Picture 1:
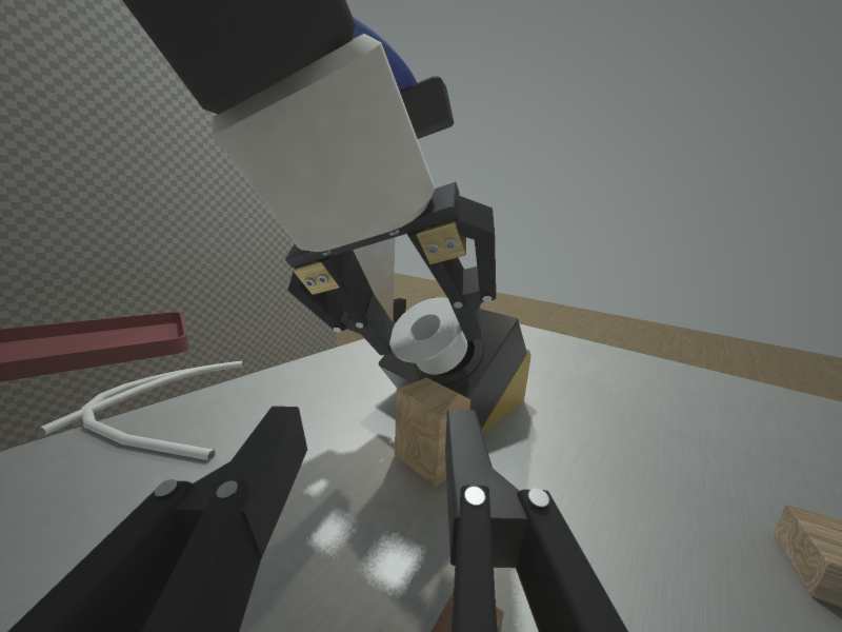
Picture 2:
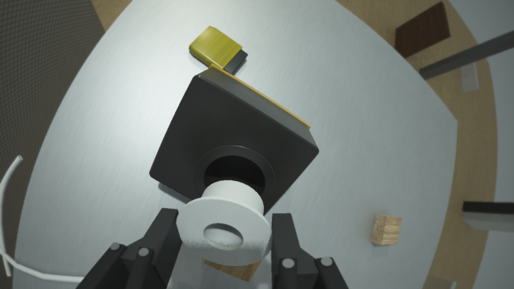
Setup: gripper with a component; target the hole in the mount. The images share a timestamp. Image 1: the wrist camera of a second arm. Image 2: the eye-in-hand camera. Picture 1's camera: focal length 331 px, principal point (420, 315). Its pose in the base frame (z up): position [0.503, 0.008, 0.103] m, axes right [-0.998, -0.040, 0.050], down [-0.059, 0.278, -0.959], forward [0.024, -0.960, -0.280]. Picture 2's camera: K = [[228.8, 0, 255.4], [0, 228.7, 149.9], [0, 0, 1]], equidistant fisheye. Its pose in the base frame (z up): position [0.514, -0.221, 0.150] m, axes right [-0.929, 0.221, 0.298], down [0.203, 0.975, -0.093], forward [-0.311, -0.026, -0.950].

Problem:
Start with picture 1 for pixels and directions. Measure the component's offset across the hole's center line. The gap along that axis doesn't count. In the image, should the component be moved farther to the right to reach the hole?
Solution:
Yes
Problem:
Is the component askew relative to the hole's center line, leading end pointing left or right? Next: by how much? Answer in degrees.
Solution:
right, 4°
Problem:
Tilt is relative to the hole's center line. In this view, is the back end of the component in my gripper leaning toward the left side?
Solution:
Yes
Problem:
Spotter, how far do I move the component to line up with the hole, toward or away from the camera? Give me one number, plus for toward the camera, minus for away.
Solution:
-7.1 mm
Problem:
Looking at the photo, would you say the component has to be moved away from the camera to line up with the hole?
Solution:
Yes
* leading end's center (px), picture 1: (441, 350)
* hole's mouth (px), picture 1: (448, 352)
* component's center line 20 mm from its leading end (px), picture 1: (428, 331)
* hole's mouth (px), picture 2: (234, 183)
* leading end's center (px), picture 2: (232, 206)
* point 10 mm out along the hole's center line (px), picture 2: (232, 192)
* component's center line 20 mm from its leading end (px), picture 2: (224, 231)
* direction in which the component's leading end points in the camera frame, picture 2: [0.10, -0.44, 0.89]
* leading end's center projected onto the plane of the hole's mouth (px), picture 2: (234, 193)
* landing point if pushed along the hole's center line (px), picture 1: (447, 361)
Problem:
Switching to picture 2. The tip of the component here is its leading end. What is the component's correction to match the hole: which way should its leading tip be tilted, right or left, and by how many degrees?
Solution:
Left, 4 degrees
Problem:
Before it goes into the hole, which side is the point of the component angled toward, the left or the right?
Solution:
It's angled toward the right.
